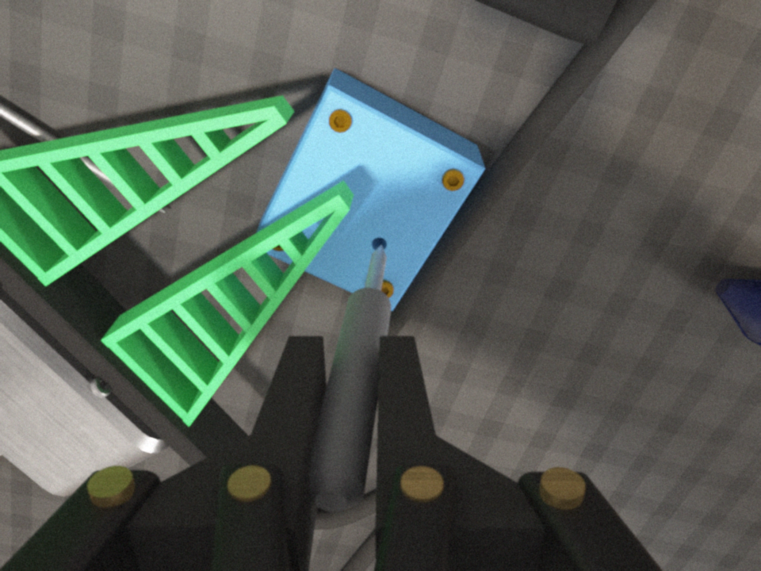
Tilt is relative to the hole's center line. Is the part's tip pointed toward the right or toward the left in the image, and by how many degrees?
Toward the right, 5°
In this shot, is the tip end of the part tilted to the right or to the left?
It's tilted to the right.
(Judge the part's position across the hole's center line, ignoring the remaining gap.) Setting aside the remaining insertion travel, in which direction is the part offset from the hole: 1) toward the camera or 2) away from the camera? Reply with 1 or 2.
1
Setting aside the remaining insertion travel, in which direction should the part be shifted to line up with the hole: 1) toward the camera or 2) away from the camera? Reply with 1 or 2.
2
